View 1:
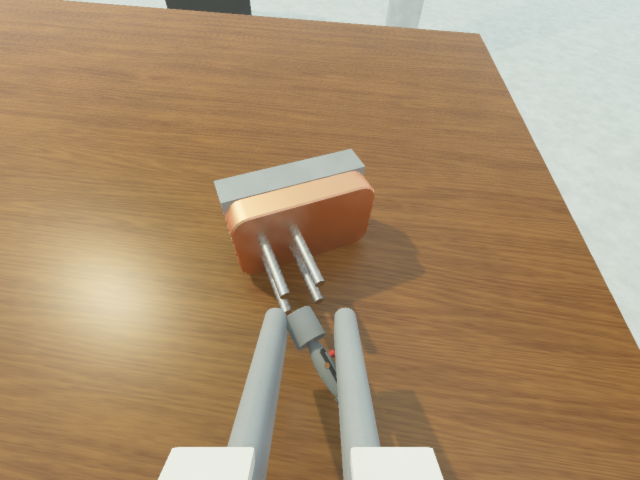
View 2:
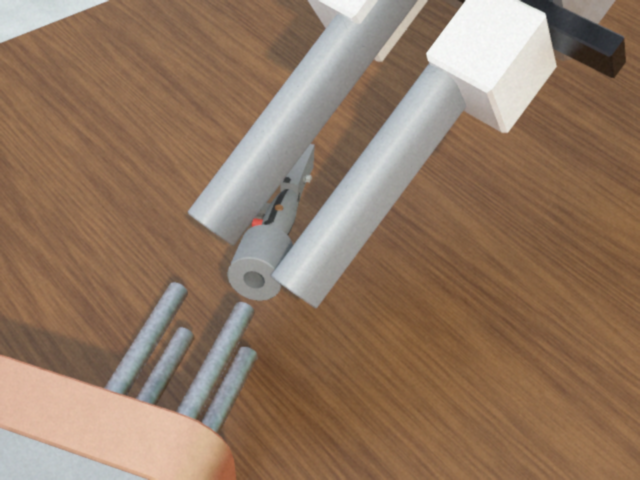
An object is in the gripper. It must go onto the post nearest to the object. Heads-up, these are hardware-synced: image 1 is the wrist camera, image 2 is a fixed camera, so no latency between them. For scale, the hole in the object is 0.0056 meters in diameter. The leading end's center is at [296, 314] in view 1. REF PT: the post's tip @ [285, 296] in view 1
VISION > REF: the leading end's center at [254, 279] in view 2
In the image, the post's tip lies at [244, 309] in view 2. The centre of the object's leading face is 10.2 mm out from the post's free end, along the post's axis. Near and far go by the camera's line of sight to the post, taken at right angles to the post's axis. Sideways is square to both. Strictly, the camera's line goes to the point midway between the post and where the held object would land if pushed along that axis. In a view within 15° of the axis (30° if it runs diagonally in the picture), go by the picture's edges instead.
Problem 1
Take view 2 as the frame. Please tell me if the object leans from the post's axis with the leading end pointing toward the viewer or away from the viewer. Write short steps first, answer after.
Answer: Leading end at [254, 279]
50 mm back along its center line: [298, 172]
If it were straight, that would be at [322, 156]
The difference has a component of 23.5 px away from the viewer
At about 2.42 px/mm, that's 23.5 / 2.42 = 9.7 mm
Its rear end leans asin(9.7 / 50) = 11° that way, so its leading end points toward the viewer
Final answer: toward
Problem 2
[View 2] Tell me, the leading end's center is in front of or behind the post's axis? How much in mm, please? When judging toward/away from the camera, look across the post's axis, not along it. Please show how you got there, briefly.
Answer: View 2: leading end at [254, 279], post at [244, 309]
View 1: leading end at [296, 314], post at [285, 296]
Let g be the gap along the axis, d the offset away from view 2's camera, and s the offset to the right in view 2
s ≈ -1.5 mm
In view 2 it looks 7.6 mm out along the axis: 0.82 g - 0.57 d = 7.6
In view 1 it looks 9.5 mm out along the axis: 0.88 g + 0.46 d + 0.11 s = 9.5
Solving: g = 10.2 mm, d = 1.4 mm
Final answer: behind, 1.4 mm
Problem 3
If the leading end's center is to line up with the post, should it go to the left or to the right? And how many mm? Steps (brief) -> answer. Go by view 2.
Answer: Leading end at [254, 279], post at [244, 309]
Gap along the axis ≈ 10.2 mm
Pushed straight on, it lands at [237, 309]
Its miss has a component of 6.3 px to the left
Scale that way ≈ 4.13 px/mm
Offset = 6.3 / 4.13 = 1.5 mm
Final answer: right, 1.5 mm
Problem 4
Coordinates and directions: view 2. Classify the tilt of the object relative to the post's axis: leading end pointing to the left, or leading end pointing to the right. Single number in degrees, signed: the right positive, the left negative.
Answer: 4
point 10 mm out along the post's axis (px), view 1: [292, 314]
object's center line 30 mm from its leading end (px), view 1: [330, 376]
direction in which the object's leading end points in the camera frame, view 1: [-0.50, -0.77, 0.40]
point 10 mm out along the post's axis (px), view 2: [260, 280]
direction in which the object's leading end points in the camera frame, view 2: [-0.20, 0.59, -0.78]
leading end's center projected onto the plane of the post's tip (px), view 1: [289, 295]
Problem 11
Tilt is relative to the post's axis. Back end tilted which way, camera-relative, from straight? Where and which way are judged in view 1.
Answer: Away from the camera.
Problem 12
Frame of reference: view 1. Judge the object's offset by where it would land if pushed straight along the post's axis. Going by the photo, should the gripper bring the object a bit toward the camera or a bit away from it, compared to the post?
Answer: A bit toward the camera, 1.1 mm.
